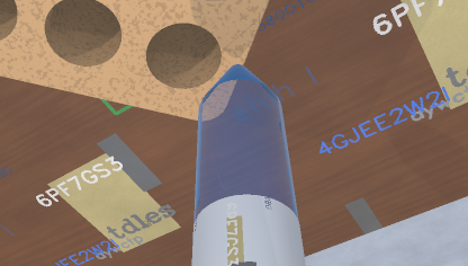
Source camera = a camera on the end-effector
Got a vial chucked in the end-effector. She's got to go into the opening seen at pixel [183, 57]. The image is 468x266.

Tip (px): [237, 72]
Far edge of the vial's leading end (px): [237, 80]
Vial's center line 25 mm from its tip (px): [240, 123]
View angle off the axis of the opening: 31 deg
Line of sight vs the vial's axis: 34 deg
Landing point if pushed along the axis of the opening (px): [236, 61]
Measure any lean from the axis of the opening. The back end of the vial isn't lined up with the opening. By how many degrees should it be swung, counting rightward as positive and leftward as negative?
+2°
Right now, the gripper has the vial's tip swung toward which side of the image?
Right
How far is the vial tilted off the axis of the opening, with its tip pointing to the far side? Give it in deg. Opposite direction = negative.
-1
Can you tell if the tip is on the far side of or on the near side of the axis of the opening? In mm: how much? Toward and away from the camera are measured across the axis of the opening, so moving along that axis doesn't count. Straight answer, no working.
2.8 mm to the far side
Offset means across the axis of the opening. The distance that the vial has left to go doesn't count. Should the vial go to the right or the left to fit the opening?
It should go to the left.
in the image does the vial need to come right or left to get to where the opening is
left
